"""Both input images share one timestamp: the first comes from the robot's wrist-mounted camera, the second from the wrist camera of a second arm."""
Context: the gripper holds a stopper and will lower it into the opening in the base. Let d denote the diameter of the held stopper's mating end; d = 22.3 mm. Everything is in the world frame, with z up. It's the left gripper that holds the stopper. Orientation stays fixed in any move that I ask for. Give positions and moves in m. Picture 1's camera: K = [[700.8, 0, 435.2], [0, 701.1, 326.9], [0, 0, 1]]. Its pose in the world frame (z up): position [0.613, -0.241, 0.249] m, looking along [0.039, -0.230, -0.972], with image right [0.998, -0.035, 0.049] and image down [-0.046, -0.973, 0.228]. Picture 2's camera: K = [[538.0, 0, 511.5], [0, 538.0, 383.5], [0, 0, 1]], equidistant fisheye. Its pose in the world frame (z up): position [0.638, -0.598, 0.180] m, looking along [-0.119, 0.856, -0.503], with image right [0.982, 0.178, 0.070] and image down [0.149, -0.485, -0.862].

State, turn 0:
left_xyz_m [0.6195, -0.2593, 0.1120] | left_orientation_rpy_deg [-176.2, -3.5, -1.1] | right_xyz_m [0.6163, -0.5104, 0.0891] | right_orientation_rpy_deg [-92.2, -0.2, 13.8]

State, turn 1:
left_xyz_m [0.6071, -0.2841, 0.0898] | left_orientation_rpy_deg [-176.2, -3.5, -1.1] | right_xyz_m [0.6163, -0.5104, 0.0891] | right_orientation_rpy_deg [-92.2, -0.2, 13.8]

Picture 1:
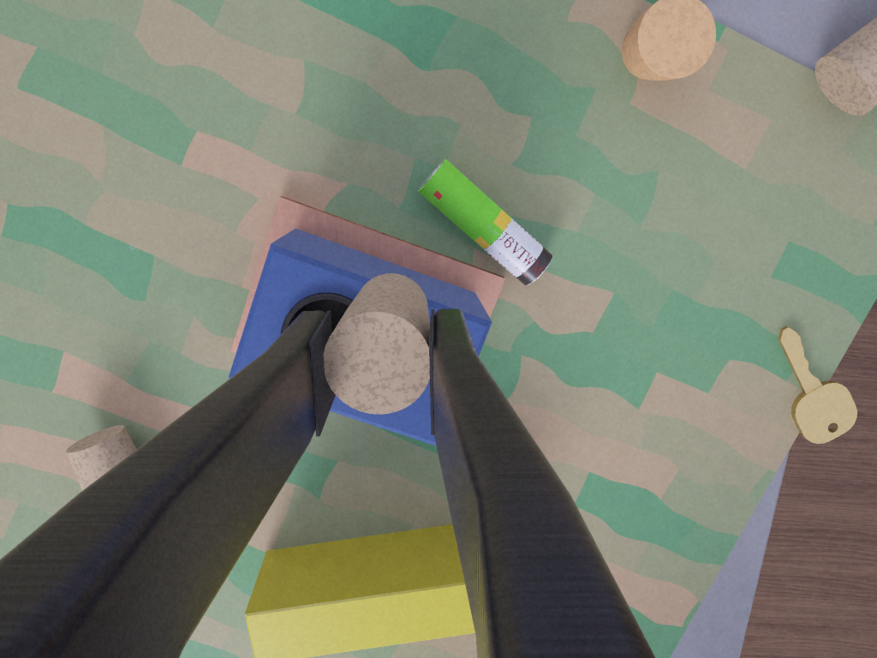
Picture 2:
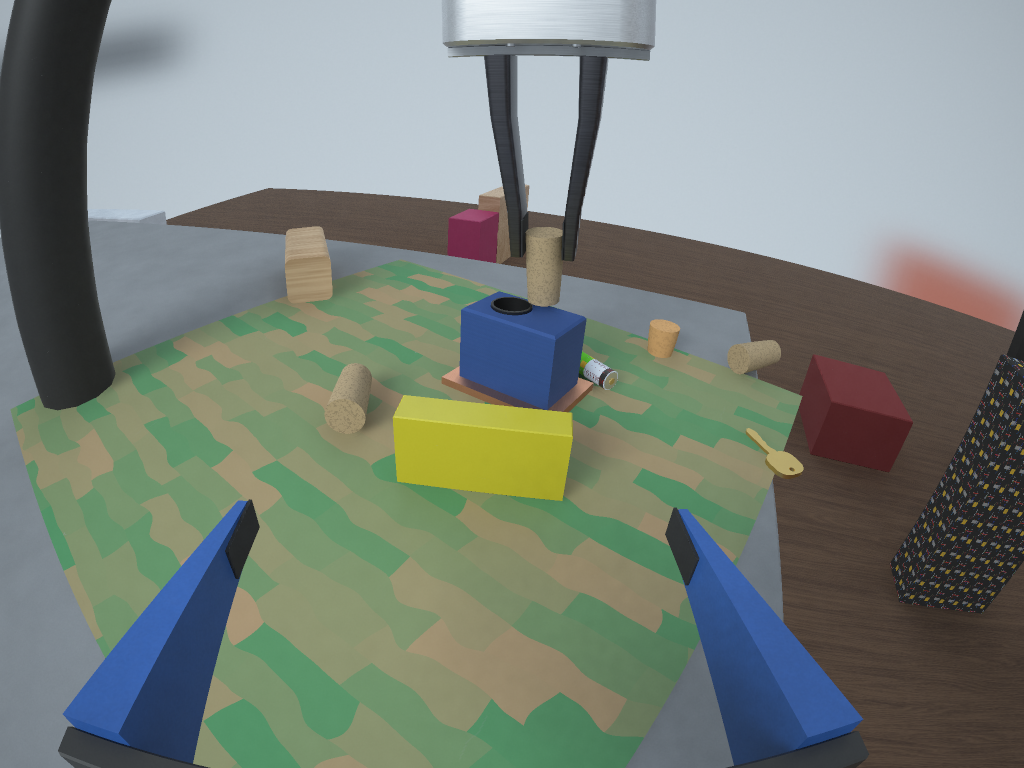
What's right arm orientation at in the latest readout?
[-92.2, -0.2, 13.8]
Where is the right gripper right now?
[0.6163, -0.5104, 0.0891]
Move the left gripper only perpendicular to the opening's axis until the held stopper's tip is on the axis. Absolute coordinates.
[0.5883, -0.2926, 0.0898]
